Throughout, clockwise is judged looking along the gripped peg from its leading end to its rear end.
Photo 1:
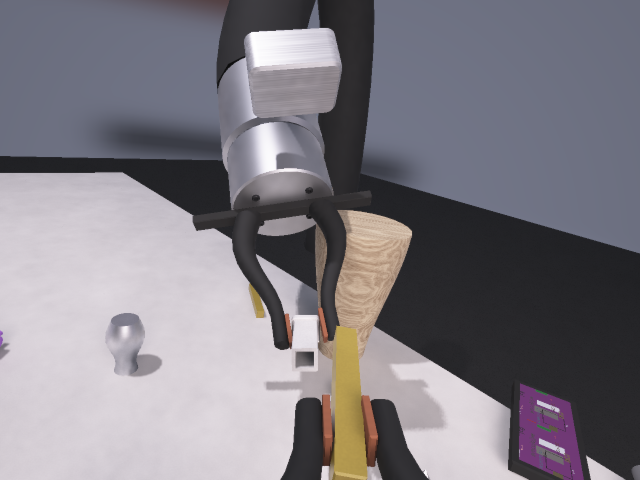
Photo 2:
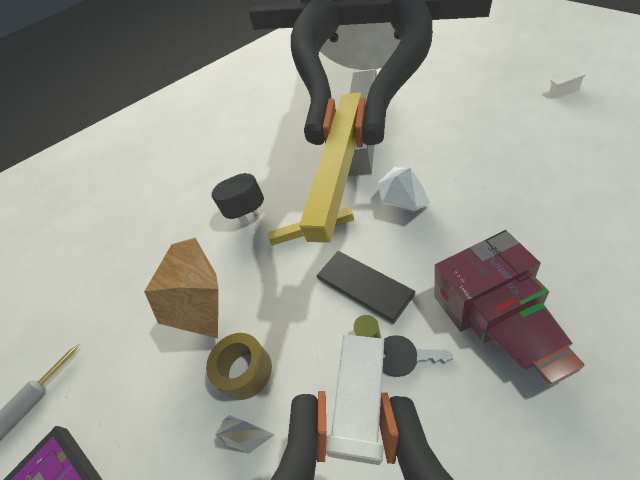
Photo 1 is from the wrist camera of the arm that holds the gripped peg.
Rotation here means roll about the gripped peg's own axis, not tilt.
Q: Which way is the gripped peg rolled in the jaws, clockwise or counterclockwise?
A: counterclockwise
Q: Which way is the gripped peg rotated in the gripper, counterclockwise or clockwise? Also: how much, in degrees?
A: counterclockwise, 8°
